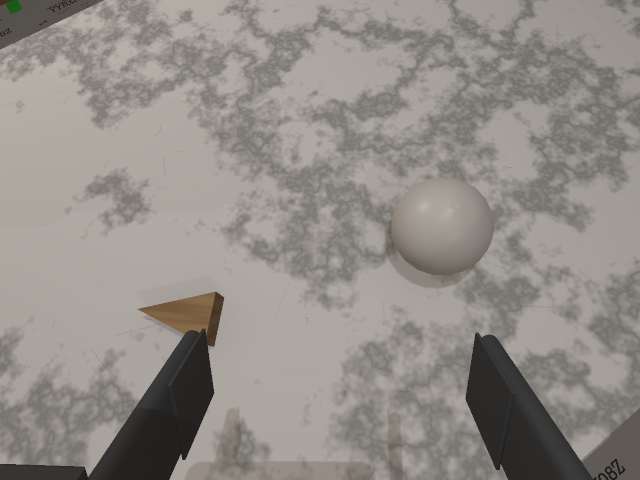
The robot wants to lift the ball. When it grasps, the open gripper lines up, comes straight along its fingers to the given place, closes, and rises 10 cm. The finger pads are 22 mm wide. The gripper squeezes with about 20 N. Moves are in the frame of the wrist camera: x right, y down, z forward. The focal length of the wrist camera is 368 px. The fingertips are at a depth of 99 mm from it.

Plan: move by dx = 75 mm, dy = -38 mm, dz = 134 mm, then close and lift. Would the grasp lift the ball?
Yes
